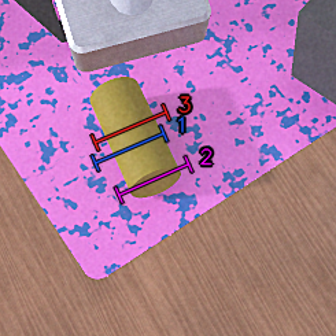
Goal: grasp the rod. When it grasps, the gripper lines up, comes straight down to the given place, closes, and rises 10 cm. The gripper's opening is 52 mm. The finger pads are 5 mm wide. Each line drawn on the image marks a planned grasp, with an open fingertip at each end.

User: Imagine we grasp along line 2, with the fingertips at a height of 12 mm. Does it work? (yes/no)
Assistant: yes
